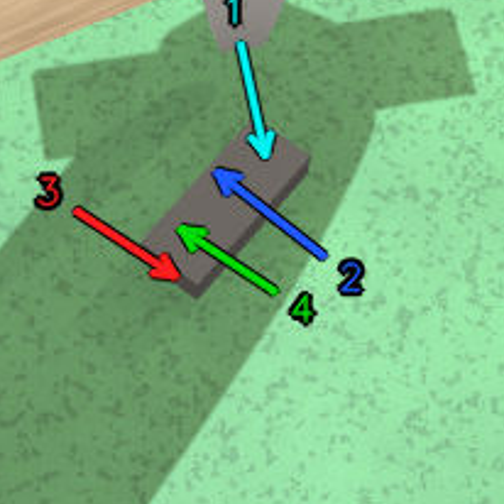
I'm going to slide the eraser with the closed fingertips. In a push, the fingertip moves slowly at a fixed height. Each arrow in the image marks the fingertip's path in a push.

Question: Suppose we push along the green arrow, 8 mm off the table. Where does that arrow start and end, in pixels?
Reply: From (274, 291) to (182, 229)

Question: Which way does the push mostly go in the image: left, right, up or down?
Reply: left

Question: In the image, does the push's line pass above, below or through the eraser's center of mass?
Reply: Below it

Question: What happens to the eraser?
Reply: It slides, and turns clockwise by about 35° (seen from above).
